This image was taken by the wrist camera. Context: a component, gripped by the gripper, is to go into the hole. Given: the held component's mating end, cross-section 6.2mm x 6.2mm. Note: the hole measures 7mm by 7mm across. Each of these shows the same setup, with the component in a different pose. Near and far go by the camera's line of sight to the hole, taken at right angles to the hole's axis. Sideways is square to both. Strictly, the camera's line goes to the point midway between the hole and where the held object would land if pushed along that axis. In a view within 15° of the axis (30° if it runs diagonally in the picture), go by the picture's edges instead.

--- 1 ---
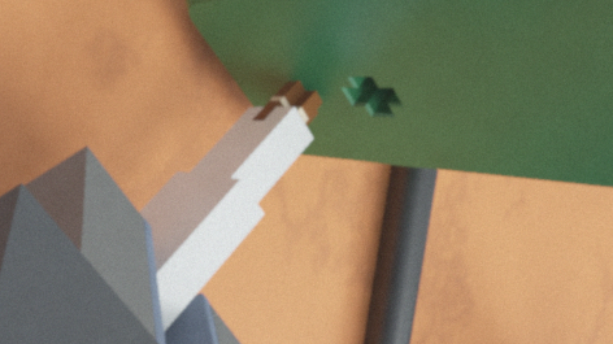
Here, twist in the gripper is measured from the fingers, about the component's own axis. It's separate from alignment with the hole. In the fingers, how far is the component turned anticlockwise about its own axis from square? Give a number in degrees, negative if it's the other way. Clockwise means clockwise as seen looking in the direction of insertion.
0
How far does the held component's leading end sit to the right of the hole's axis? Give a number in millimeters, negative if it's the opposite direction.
-7.8
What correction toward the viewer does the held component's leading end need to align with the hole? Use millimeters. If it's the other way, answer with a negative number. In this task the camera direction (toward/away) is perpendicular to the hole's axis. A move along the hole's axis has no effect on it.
+7.4
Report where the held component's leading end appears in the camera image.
(303,96)

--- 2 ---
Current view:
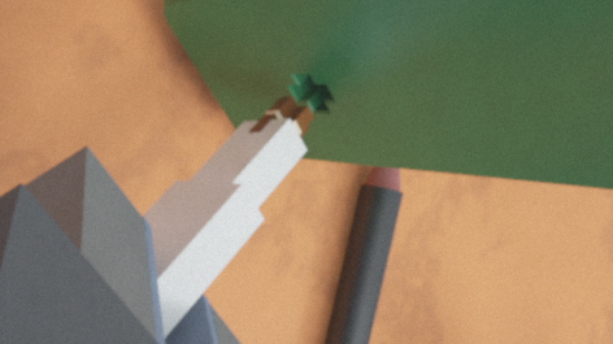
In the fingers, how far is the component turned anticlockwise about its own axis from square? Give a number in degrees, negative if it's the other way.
0
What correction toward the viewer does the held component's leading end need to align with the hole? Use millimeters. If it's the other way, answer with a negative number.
+2.0
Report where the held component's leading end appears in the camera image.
(295,112)

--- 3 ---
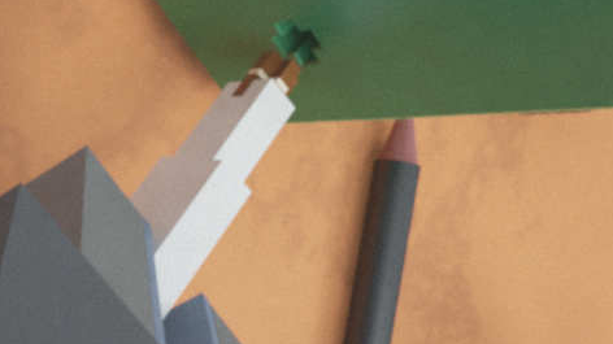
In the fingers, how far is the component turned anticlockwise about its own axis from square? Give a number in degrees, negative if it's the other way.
+1
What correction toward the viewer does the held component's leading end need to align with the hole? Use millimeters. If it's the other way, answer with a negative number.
+3.1
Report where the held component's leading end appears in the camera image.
(281,65)

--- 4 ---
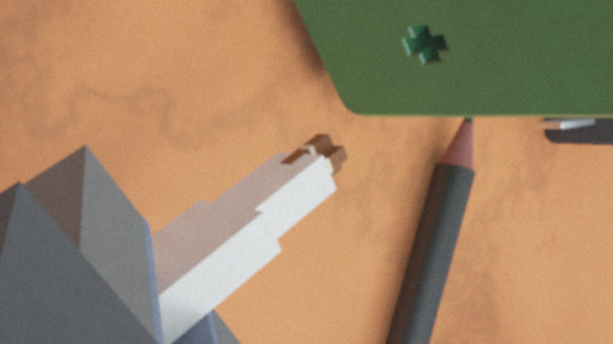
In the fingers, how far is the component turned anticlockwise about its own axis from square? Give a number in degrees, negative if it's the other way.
0
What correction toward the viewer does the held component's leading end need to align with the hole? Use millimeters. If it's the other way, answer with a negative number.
-1.8
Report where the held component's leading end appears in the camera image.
(330,150)

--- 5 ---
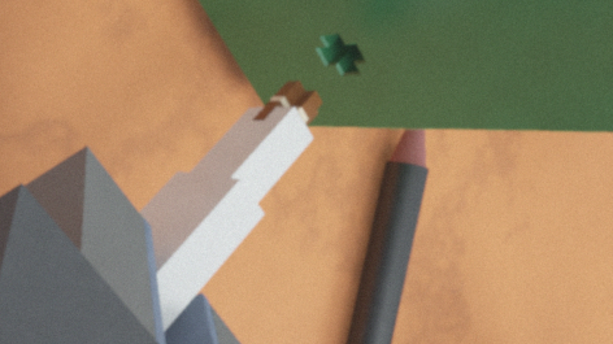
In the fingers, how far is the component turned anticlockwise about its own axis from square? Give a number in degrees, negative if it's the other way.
0
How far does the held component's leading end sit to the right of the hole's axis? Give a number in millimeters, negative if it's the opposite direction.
0.0
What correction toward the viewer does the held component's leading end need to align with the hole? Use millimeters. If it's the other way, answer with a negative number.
0.0
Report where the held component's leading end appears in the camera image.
(303,96)

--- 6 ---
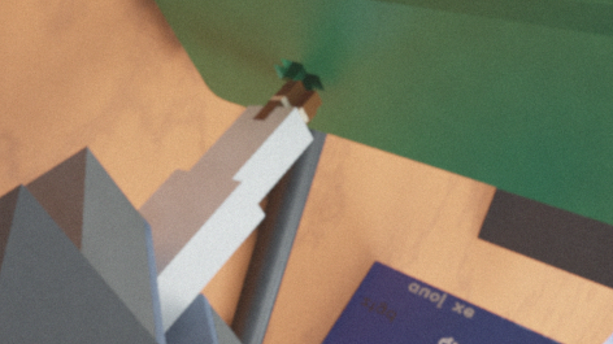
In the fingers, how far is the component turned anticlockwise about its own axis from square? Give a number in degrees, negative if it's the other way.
-4
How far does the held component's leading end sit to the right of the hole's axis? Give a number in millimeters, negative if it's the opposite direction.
+2.1
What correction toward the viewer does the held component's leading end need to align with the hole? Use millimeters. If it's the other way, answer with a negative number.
+0.3
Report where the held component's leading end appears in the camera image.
(303,96)

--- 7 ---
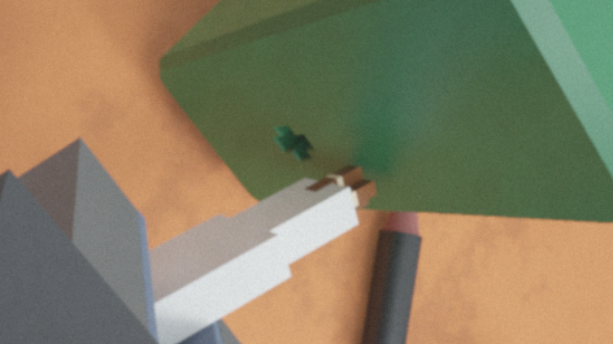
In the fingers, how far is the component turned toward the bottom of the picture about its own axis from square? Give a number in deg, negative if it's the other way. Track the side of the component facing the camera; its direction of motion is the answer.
-1
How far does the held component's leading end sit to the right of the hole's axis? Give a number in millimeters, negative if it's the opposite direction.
+11.5
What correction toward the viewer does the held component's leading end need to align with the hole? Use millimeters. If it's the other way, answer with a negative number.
-5.2
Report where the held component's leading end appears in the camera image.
(359,184)

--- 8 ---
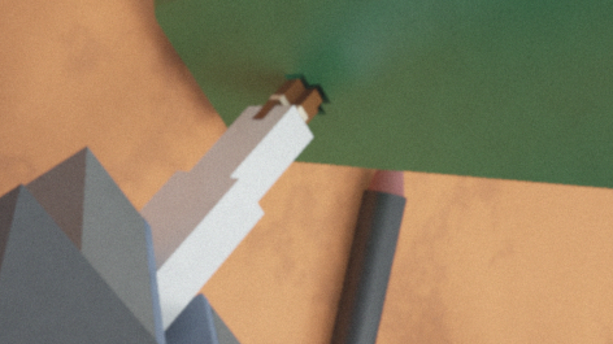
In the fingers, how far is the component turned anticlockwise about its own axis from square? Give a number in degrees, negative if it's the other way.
0
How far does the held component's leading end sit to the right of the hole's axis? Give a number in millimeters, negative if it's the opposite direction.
-0.2
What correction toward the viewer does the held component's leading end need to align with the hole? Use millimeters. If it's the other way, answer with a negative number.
+0.2
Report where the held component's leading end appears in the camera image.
(303,95)
